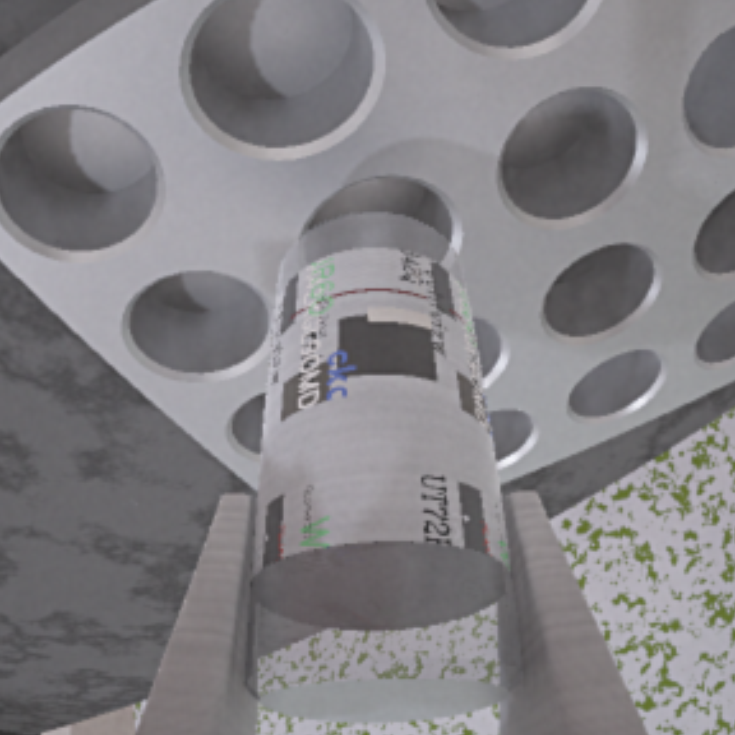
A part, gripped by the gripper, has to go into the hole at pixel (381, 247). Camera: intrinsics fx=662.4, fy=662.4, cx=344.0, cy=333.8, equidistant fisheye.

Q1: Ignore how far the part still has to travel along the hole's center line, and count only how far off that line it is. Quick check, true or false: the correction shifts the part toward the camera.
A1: False

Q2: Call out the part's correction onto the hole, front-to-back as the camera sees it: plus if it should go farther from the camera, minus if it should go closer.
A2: +18.9 mm

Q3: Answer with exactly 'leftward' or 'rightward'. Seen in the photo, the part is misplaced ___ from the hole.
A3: leftward

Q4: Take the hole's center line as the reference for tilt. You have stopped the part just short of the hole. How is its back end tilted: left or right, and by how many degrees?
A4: Left, 9°
